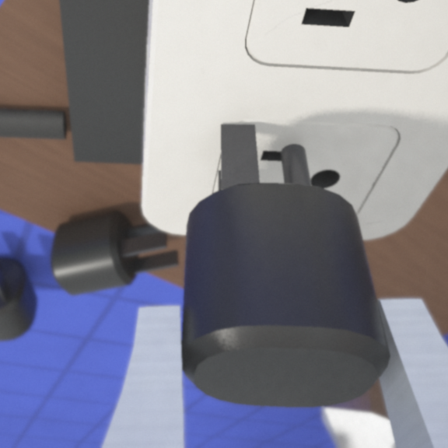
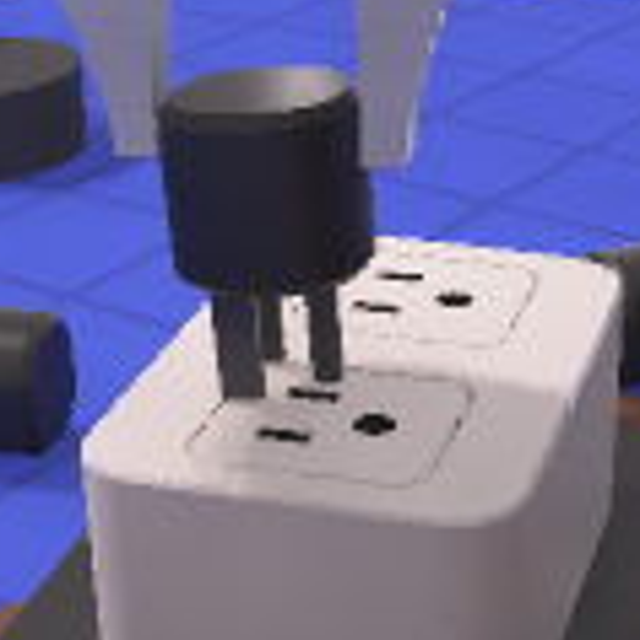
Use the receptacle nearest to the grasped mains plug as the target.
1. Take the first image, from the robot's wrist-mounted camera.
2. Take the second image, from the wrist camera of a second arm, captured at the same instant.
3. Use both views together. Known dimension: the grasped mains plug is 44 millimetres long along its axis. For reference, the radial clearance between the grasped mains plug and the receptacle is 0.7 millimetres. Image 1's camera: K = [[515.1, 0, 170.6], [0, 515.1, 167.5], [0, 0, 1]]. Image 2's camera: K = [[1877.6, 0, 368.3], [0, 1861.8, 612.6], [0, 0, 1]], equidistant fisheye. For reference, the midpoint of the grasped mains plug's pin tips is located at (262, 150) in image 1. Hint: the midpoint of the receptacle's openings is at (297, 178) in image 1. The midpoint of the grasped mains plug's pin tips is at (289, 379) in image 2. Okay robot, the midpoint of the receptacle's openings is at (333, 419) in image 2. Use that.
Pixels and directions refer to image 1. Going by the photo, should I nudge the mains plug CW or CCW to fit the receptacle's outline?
Nudge it 6° CW.
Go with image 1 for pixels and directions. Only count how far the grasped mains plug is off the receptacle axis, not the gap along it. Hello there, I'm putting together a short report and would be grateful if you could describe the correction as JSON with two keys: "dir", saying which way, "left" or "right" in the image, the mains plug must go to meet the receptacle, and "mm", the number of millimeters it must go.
{"dir": "right", "mm": 6}
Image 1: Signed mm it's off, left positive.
6 mm
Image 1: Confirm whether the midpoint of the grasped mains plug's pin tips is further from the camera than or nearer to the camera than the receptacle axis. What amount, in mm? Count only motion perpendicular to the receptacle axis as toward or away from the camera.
11 mm nearer
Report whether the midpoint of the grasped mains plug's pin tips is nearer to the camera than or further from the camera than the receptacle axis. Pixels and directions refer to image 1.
Nearer
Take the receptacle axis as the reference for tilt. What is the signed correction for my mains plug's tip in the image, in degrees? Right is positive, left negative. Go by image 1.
-4°
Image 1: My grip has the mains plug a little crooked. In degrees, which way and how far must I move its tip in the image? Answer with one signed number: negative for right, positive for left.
4°
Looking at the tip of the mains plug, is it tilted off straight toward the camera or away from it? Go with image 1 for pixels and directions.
Away
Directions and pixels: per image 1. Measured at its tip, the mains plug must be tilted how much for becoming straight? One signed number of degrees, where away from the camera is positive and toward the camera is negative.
-2°
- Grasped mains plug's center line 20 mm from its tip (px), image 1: (269, 235)
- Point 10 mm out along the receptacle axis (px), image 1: (306, 216)
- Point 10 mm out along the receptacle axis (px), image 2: (332, 355)
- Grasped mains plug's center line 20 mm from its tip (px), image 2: (275, 252)
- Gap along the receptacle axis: 1 mm
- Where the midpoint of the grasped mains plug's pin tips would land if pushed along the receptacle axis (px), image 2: (289, 384)
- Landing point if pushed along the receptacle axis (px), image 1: (261, 147)
